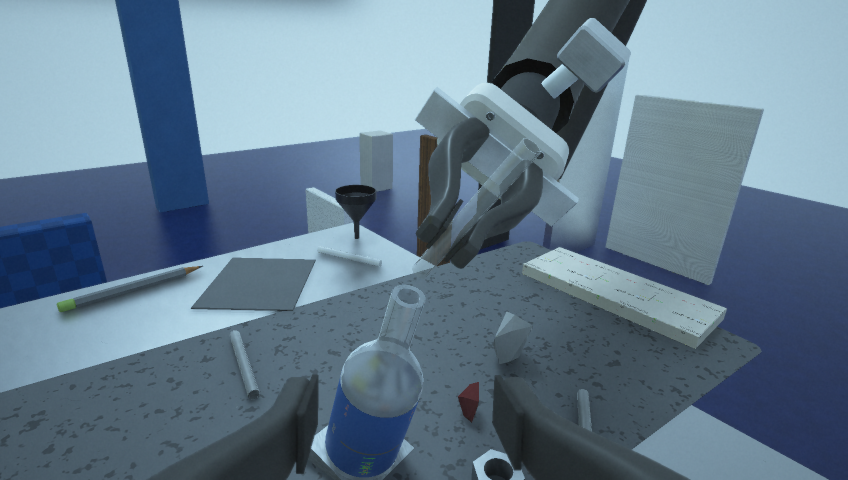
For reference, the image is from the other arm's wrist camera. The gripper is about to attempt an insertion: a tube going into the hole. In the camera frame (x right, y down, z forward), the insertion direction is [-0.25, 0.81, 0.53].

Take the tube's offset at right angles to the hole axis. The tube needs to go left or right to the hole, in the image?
Left
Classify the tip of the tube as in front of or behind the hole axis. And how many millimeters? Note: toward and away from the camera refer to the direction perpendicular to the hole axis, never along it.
1.0 mm behind
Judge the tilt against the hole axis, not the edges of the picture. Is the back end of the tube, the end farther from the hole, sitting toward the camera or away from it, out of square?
Toward the camera
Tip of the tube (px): (419, 271)
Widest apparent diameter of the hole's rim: 23 px
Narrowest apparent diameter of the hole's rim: 14 px
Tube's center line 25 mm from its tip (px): (448, 238)
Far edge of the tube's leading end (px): (422, 265)
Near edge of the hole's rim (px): (406, 303)
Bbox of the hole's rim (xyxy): [397, 288, 419, 304]
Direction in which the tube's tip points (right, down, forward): [-0.50, 0.59, 0.64]
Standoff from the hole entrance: 14.9 mm
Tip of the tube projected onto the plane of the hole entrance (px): (411, 295)
